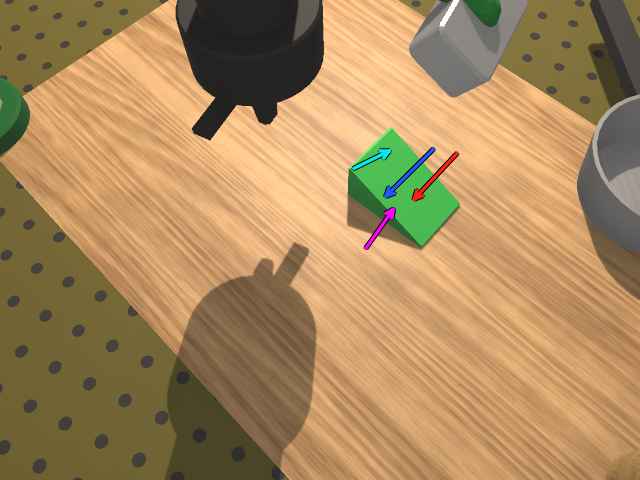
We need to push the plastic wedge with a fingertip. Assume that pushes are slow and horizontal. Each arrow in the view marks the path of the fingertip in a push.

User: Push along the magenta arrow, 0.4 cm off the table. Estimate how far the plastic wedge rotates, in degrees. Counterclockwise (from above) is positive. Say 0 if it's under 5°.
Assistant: 14
